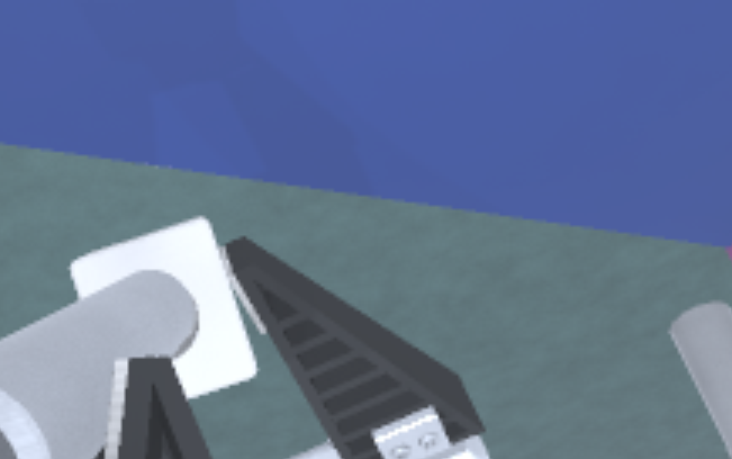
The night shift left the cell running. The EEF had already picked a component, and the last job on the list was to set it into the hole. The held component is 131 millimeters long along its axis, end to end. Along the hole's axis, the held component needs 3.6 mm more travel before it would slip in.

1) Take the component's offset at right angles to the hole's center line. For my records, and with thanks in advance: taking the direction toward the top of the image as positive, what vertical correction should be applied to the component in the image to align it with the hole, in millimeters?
-1.9 mm
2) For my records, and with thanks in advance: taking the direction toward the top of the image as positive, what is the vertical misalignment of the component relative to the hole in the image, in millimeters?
+1.9 mm
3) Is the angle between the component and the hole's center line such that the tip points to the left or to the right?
right
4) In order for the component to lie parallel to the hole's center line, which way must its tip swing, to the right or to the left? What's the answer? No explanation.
left
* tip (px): (150, 312)
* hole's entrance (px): (155, 320)
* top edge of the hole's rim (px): (155, 276)
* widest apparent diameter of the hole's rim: 87 px
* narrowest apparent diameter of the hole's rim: 86 px
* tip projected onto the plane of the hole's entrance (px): (151, 311)
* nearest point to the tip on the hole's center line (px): (155, 322)
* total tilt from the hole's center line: 5°
